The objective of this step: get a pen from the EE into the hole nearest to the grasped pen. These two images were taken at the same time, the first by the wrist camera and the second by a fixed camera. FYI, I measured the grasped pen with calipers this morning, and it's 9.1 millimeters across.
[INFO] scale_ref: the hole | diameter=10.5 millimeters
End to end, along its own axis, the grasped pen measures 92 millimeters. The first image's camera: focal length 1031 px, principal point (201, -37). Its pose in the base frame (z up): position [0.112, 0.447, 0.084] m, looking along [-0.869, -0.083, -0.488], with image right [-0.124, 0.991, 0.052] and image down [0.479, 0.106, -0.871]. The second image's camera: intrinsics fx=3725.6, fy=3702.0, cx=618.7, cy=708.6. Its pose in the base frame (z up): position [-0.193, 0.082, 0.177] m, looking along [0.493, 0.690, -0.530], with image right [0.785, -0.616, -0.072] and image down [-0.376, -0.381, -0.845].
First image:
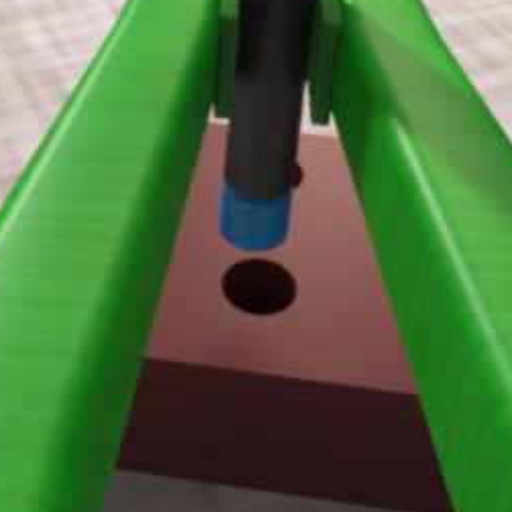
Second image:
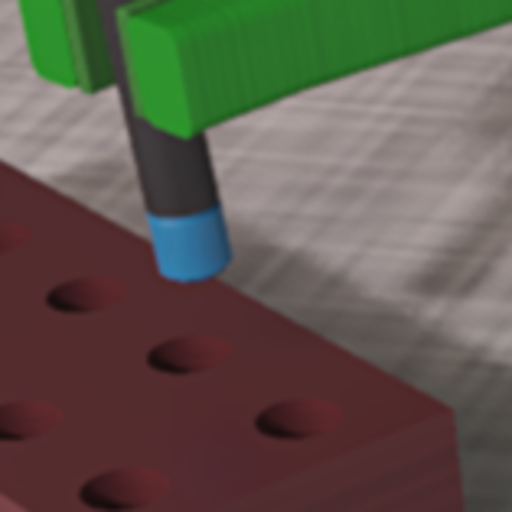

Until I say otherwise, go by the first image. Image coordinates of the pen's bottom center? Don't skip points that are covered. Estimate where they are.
(252, 234)
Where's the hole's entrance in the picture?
(259, 286)
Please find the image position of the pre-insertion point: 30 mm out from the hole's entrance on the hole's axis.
(278, 114)
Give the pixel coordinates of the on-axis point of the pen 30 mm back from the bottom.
(273, 35)
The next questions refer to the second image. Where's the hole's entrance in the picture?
(188, 354)
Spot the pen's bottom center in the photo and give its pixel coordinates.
(198, 268)
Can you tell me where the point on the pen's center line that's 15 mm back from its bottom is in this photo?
(172, 158)
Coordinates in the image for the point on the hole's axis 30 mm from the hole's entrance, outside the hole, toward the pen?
(155, 129)
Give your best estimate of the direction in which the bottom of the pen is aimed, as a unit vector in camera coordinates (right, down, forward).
[0.14, 0.81, 0.57]
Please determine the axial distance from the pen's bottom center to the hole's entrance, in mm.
12 mm
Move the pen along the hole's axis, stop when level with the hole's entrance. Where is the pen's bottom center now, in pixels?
(210, 352)
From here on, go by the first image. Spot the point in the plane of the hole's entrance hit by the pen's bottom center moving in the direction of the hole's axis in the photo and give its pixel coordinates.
(246, 296)
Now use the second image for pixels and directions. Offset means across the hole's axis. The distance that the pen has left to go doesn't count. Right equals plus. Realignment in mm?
-3 mm
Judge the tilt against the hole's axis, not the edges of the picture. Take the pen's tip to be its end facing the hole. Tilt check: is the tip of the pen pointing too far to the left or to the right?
right
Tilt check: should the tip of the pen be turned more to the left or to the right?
left
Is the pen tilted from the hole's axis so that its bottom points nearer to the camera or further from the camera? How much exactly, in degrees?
Further, 2°
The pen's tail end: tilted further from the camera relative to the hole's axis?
No
